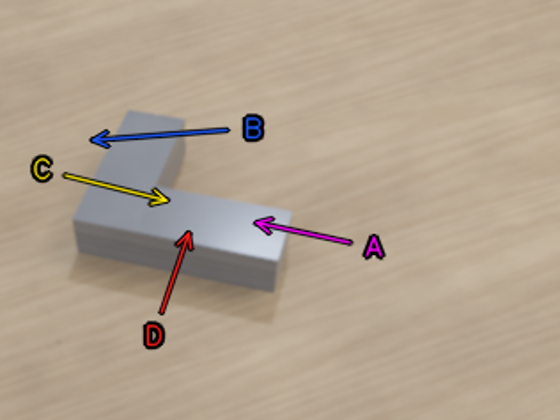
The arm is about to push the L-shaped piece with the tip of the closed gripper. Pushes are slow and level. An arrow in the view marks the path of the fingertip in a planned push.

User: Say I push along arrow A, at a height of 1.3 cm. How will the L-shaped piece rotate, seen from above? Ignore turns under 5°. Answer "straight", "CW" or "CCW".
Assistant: straight
